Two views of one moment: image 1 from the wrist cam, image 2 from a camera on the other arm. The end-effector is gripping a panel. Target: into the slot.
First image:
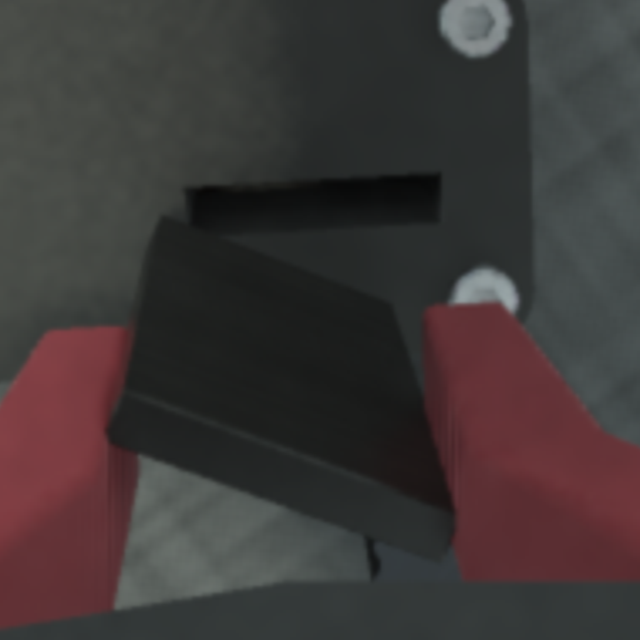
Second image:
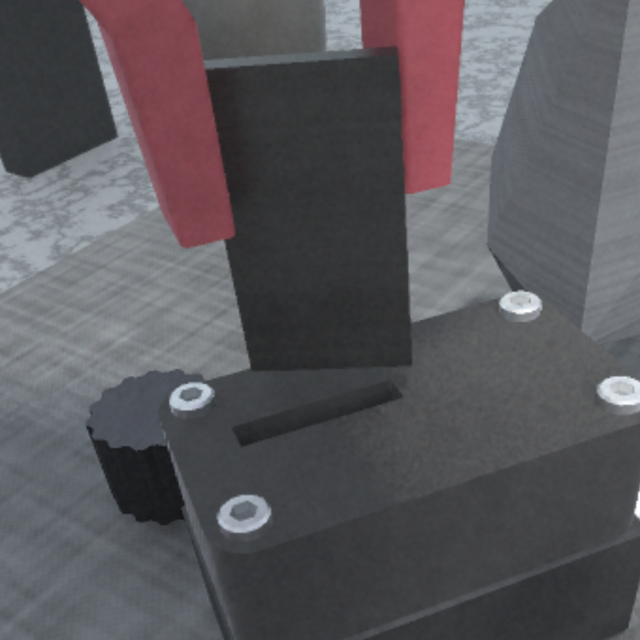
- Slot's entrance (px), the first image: (314, 205)
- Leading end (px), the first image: (270, 276)
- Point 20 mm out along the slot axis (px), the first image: (325, 270)
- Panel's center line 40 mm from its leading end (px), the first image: (284, 468)
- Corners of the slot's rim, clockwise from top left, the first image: (184, 187), (441, 172), (442, 222), (186, 238)
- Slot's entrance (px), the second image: (318, 412)
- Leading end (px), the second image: (332, 362)
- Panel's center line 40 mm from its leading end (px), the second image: (296, 72)
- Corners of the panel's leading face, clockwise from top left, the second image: (255, 358), (412, 352), (412, 366), (251, 372)
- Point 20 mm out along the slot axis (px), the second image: (302, 288)
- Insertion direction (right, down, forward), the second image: [0.07, 0.72, 0.69]
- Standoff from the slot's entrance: 4 mm
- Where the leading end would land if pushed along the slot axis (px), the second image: (334, 383)
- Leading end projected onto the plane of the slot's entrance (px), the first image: (269, 263)
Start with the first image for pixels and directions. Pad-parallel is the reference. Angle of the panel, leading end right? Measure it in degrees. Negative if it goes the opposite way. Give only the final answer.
-0.8
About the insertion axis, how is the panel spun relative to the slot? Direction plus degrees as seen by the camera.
CW 25.3°
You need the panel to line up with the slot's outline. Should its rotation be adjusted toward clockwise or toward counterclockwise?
It should be adjusted toward counterclockwise.
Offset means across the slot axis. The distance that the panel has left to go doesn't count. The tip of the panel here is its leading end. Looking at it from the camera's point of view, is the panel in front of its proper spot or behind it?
behind
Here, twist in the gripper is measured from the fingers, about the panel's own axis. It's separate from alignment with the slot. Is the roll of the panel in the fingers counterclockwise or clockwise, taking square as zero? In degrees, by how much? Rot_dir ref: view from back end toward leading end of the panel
Clockwise, 25.3°
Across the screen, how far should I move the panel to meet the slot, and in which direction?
5 mm to the right
